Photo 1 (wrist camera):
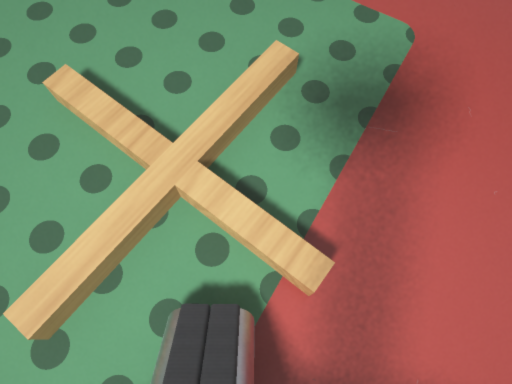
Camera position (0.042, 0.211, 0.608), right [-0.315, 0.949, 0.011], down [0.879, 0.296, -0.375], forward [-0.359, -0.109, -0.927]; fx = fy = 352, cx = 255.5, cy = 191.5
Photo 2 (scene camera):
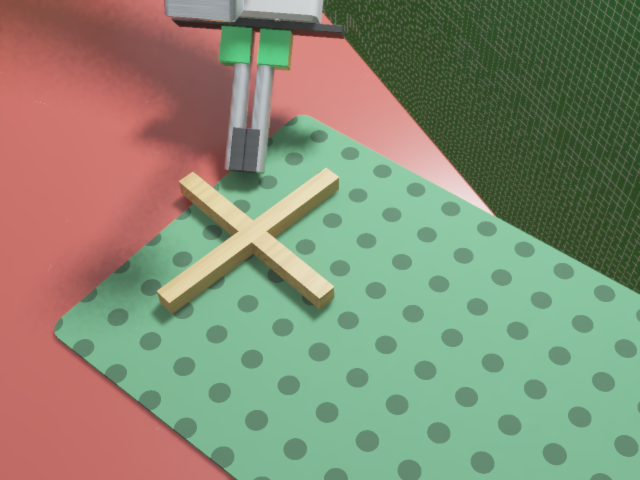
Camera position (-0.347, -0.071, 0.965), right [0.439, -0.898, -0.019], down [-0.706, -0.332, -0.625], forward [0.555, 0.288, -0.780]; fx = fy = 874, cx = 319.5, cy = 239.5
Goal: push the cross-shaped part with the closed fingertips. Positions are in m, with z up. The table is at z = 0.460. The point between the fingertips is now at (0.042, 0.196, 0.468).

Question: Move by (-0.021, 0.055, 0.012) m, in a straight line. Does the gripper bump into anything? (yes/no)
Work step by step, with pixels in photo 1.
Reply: Path of the gripper's tip: (211, 320) to (378, 311)
Height above the table: 0.008 m to 0.020 m
Nothing is in the way.
Answer: no

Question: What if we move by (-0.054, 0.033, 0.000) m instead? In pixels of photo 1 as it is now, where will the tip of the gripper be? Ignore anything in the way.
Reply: (331, 216)

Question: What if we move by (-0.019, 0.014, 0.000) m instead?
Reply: (263, 282)

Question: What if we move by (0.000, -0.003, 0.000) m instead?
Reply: (205, 318)
